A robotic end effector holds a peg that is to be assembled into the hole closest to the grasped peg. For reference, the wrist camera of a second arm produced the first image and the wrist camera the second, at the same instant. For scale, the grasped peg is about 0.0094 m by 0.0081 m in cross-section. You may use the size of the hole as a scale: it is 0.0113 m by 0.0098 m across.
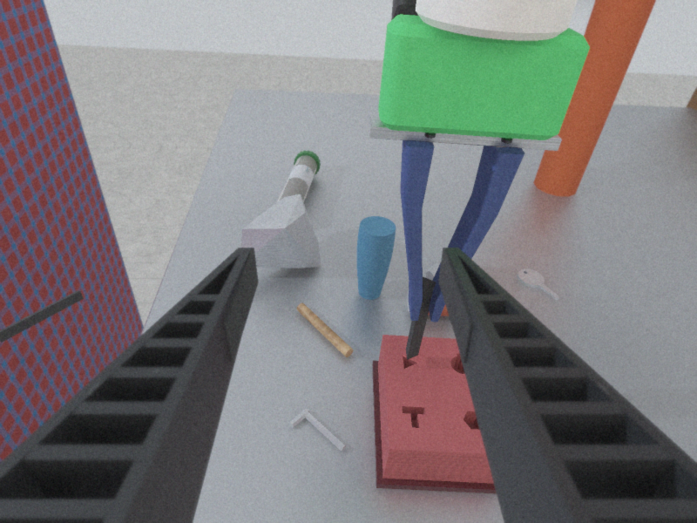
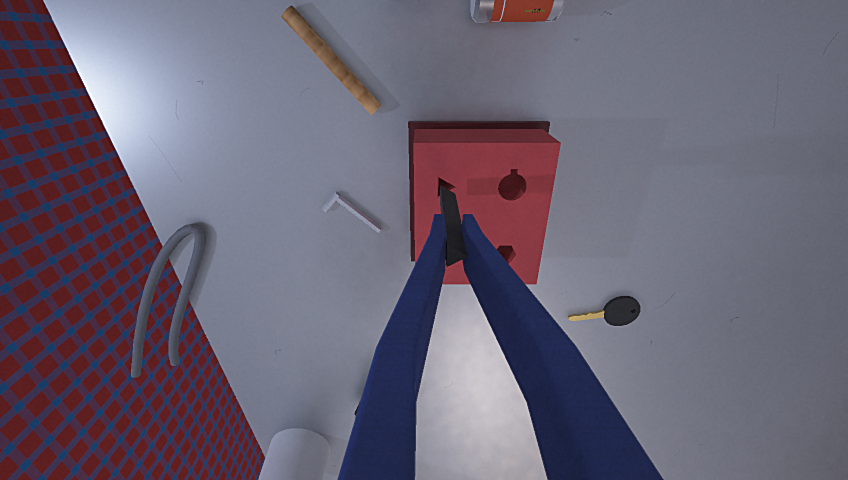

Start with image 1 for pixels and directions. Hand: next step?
It's lined up and straight, so slide it straight in.
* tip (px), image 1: (410, 354)
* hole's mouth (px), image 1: (408, 361)
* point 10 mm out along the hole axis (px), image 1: (410, 352)
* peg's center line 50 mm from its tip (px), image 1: (422, 300)
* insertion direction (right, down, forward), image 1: [-0.06, 0.79, 0.61]
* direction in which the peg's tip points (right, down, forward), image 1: [-0.07, 0.79, 0.61]
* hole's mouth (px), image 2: (444, 187)
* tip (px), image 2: (445, 193)
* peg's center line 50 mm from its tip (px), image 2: (451, 237)
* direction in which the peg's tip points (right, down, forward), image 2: [0.00, -0.47, 0.88]
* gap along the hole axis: 8.1 mm
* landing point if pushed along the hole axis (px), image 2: (444, 188)
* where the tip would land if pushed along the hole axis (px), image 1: (408, 362)
